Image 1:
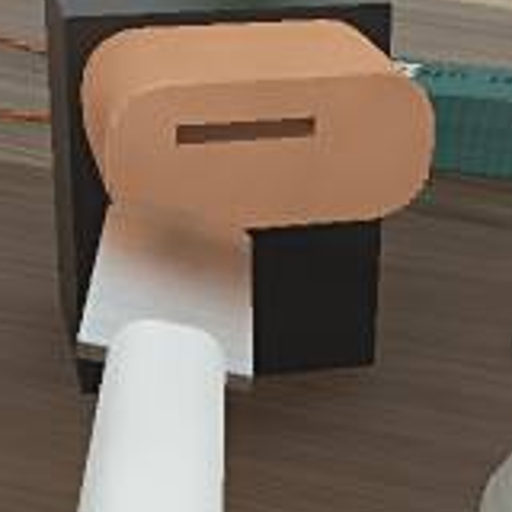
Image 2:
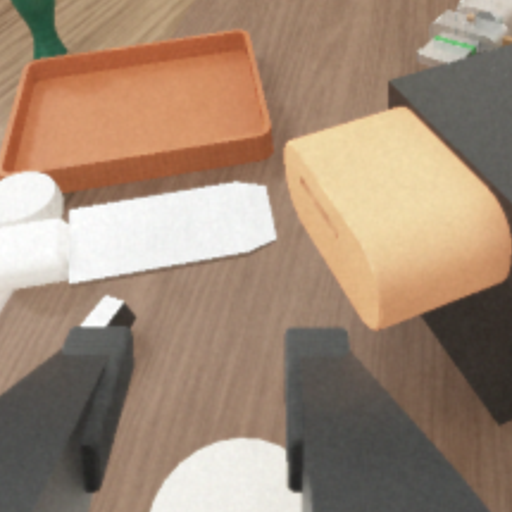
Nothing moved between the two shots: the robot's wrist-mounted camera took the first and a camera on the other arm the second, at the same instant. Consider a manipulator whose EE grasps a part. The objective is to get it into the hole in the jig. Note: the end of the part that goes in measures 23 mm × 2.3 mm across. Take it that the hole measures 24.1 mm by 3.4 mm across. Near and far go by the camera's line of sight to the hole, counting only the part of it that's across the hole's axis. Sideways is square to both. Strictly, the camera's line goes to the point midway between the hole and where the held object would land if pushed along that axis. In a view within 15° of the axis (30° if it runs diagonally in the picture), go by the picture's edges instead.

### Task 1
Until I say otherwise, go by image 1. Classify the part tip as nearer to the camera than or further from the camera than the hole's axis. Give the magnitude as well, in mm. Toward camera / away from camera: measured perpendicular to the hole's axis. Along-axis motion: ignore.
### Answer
2.6 mm further

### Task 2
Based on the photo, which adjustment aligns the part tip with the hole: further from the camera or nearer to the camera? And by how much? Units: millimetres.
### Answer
2.6 mm nearer

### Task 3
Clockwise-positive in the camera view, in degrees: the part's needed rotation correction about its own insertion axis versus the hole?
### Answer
-13°

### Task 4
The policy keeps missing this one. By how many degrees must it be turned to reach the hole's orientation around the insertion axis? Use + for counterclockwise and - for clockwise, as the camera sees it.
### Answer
13°

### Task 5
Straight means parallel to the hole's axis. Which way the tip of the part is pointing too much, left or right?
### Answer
It points too much to the right.

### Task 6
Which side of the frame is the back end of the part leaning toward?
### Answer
Left

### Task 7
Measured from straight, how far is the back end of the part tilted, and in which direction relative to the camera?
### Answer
6°, toward the camera

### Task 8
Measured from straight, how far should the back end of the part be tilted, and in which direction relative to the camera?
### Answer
6°, away from the camera

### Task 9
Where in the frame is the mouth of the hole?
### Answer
(246, 131)

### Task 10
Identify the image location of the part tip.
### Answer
(180, 209)

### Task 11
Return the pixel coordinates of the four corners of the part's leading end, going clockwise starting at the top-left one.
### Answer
(128, 194), (233, 217), (231, 224), (126, 201)

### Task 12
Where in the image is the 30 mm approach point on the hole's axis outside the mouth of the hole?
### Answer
(289, 194)

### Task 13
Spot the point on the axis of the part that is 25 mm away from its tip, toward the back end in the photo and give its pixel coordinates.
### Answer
(173, 272)

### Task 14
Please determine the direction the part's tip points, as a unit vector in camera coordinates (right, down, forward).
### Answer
[-0.02, -0.40, 0.91]

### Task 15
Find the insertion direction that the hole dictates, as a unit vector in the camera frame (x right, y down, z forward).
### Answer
[-0.23, -0.40, 0.89]

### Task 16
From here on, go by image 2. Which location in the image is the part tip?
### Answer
(270, 212)

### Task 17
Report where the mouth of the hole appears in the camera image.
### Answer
(317, 205)

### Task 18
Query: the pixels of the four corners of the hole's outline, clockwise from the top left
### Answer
(299, 173), (337, 229), (337, 240), (300, 183)

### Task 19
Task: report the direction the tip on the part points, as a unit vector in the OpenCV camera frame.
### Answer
[0.98, -0.16, 0.10]

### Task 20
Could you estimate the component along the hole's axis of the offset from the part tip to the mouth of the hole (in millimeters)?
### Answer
9.0

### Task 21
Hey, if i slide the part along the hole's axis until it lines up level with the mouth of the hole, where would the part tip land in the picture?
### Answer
(300, 202)

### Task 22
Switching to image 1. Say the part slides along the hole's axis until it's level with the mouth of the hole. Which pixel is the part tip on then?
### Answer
(171, 190)
